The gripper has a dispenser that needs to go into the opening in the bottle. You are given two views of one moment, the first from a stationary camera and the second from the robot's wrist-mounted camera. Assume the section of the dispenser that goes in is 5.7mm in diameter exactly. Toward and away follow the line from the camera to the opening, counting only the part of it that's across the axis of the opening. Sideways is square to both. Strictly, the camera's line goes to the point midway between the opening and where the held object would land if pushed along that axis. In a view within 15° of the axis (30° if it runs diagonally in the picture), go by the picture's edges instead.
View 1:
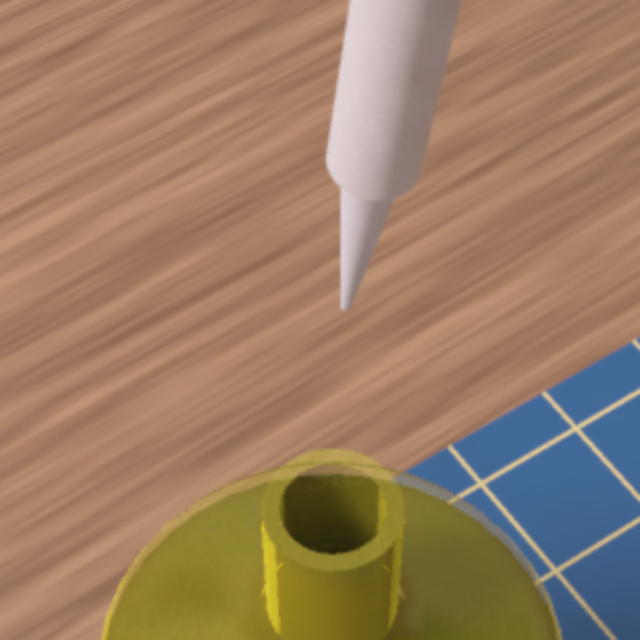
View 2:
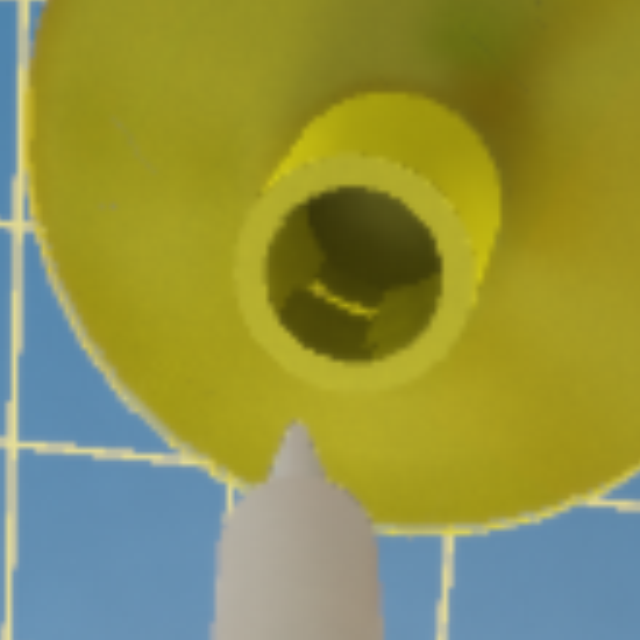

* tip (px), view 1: [345, 305]
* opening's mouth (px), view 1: [332, 508]
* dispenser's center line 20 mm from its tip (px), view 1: [369, 185]
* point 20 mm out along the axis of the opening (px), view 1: [333, 414]
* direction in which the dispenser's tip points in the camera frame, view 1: [-0.11, 0.44, 0.89]
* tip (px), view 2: [297, 431]
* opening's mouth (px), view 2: [353, 275]
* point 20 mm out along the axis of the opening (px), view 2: [317, 348]
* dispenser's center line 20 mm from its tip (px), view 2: [297, 531]
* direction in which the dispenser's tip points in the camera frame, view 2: [0.00, -0.37, 0.93]
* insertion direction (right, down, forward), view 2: [0.14, -0.38, 0.92]
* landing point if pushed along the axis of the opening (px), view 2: [374, 270]
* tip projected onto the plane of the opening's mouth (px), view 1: [342, 514]
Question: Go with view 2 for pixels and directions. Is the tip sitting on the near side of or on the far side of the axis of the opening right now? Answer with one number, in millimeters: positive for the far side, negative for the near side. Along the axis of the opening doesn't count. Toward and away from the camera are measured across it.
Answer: -1
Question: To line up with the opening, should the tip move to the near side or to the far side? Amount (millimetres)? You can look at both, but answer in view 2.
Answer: 1 mm to the far side
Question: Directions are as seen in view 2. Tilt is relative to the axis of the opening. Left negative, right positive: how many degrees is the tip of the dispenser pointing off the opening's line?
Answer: -7°
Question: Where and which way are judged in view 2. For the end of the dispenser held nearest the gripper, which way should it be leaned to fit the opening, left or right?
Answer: left
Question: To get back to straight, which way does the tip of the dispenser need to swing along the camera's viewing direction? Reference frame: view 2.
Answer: Toward the camera
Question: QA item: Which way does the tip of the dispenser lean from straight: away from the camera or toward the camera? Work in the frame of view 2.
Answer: The tip leans 4° away from the camera.
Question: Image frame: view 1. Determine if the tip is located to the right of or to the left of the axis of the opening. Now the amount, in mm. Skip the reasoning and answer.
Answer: 1 mm right
